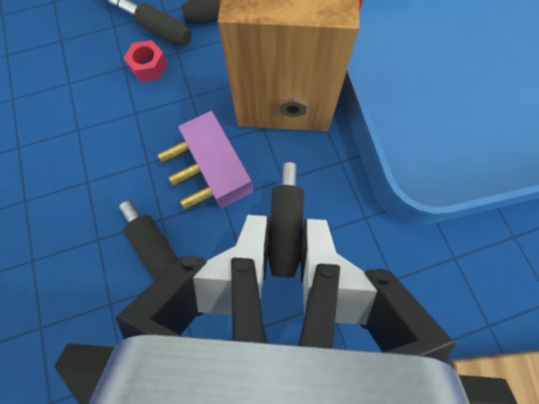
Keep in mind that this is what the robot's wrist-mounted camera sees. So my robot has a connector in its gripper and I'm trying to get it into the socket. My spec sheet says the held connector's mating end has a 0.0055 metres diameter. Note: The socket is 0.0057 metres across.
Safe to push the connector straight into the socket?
Yes. It's lined up and straight, so guide it straight in.
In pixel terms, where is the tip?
(289, 163)
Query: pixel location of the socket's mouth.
(292, 109)
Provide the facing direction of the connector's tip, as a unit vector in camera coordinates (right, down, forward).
[0.07, -0.95, 0.30]
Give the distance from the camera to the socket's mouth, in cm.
14.3 cm
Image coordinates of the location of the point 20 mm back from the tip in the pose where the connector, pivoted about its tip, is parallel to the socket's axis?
(286, 213)
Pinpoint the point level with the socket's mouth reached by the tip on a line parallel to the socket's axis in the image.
(292, 109)
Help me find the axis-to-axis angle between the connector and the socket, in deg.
0°
